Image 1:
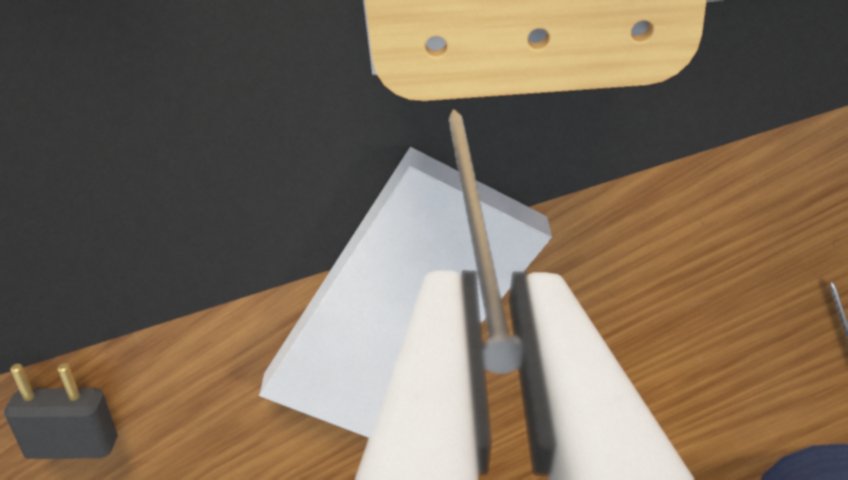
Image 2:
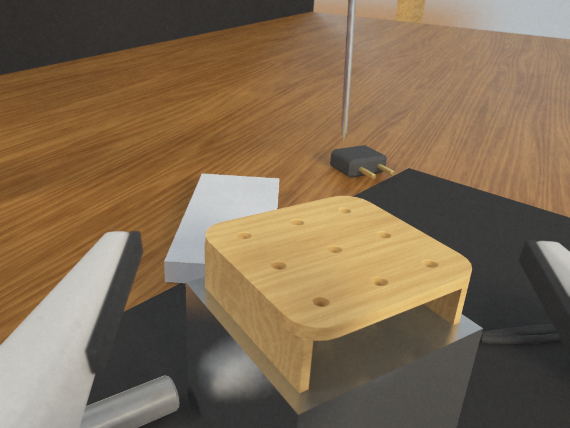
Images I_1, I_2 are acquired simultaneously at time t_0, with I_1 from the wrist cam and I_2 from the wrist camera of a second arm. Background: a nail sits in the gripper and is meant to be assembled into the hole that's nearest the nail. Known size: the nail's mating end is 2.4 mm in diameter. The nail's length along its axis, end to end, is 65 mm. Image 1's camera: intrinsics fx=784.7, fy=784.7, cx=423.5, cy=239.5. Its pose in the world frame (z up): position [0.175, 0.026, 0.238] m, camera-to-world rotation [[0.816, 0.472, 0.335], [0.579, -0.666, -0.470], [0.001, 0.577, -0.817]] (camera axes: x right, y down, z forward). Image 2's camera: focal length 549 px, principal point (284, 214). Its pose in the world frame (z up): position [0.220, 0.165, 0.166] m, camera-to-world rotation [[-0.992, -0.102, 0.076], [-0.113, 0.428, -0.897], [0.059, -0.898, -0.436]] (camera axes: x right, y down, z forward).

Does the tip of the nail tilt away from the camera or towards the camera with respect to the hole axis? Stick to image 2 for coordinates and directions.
Away
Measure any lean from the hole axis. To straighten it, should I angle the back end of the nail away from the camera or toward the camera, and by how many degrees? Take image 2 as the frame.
Away from the camera, 2 degrees
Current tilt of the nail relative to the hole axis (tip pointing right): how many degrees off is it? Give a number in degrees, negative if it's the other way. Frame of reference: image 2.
3
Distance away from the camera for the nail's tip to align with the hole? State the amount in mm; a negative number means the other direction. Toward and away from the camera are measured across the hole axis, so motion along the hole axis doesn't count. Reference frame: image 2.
0.5
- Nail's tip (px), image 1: (453, 110)
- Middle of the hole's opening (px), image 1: (436, 47)
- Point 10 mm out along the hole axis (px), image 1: (436, 65)
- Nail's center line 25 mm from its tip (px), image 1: (467, 180)
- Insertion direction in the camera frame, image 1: [0.00, -0.58, 0.82]
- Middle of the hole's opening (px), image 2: (344, 210)
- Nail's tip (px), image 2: (343, 140)
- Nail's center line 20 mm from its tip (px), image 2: (347, 84)
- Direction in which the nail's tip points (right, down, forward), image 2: [-0.01, 0.89, 0.46]
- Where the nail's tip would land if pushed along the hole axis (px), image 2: (335, 209)
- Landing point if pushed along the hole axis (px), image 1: (449, 54)
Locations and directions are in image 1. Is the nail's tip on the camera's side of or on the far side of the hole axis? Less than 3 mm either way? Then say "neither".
neither
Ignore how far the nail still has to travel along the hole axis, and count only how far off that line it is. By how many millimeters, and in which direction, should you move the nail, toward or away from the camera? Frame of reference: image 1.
1.7 mm toward the camera
